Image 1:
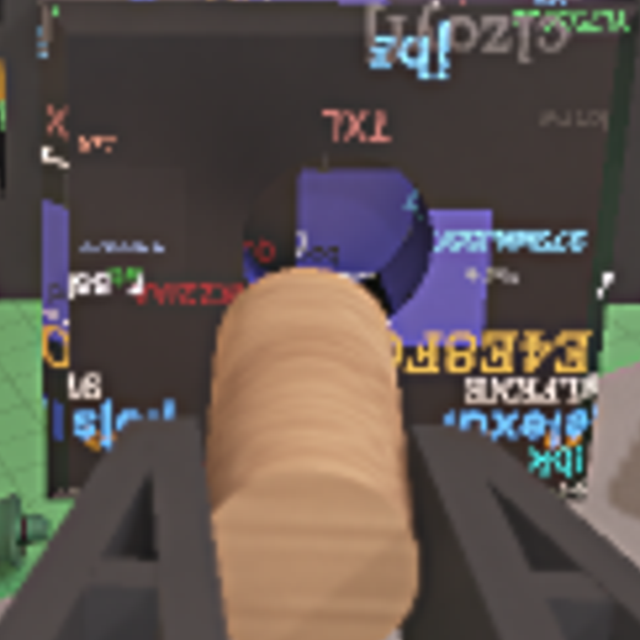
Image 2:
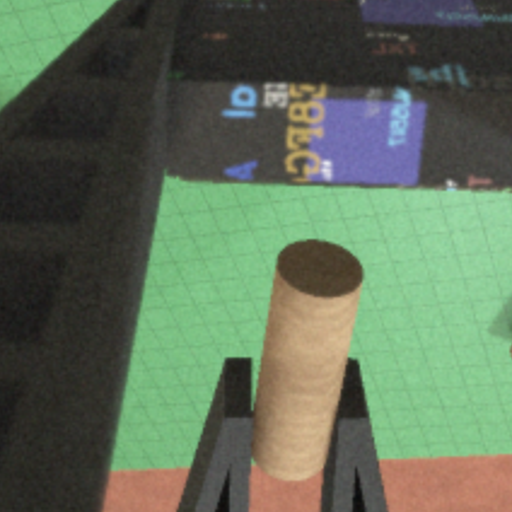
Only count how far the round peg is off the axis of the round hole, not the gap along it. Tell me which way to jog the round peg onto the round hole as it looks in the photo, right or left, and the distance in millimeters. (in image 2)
Right, 6 millimeters
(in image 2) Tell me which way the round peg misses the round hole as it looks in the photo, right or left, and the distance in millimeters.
Left, 6 millimeters
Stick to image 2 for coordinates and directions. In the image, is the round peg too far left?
Yes
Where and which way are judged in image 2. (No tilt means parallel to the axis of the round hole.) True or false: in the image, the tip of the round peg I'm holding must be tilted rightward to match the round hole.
False
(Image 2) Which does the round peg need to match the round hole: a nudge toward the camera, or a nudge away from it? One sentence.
It needs a nudge away from the camera.
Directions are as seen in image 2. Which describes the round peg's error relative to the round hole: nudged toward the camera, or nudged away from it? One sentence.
It's nudged toward the camera.
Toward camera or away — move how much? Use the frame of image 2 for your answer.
1 mm away from the camera.
